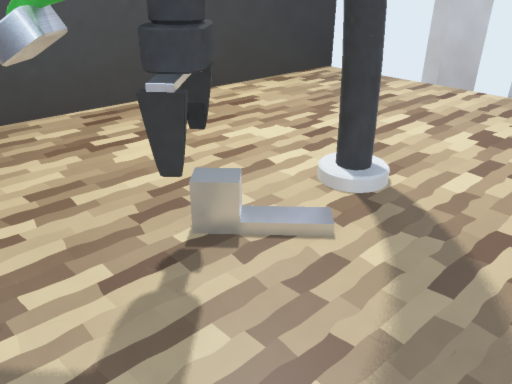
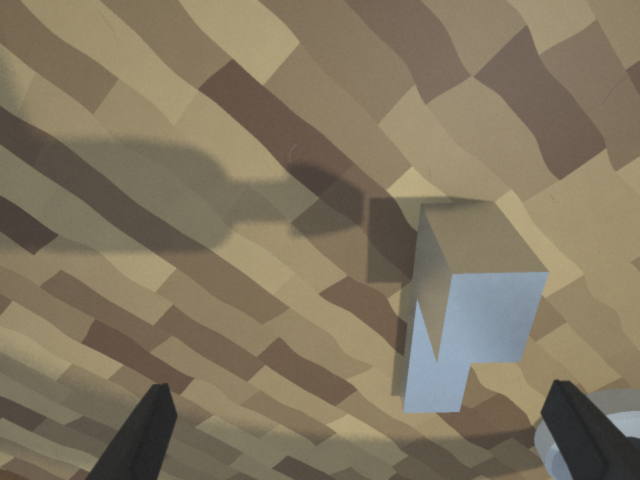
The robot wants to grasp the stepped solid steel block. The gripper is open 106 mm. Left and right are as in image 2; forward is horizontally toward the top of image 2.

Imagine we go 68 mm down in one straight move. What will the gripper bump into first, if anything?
The stepped solid steel block
